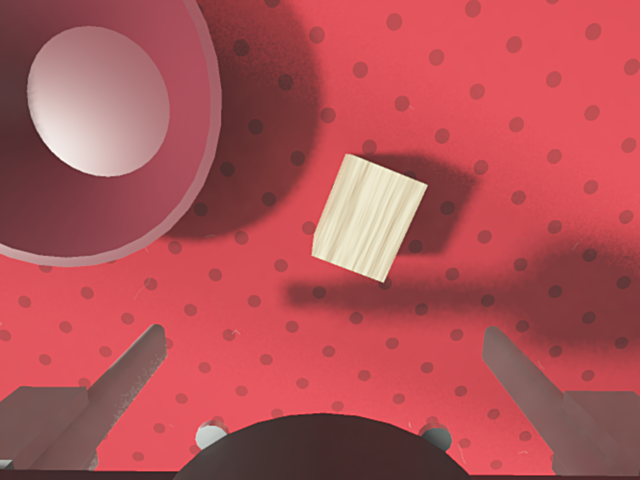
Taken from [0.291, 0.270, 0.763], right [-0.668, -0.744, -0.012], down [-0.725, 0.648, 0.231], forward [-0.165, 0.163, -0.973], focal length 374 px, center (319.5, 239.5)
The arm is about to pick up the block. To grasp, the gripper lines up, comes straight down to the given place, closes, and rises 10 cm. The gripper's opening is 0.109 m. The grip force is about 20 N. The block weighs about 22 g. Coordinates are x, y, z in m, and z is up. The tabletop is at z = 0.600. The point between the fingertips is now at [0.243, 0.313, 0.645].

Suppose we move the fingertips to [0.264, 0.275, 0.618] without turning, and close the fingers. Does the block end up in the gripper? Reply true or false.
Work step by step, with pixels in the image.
Open fingertips: [223, 213] and [502, 214]
Their height above the table: 0.018 m
Way in: clear.
The fingers overlap it by 0.017 m from their tips.
Width at the pads: 0.032 m
Once gripped, the pads press on it about 10° from head-on.
Weight: about 22 g
Center of mass: [363, 213], 0.000 m horizontally from the middle of where it's gripped
The pads can hold that.
Answer: true

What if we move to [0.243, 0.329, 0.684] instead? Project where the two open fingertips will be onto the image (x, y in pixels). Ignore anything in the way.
[62, 455] and [495, 459]
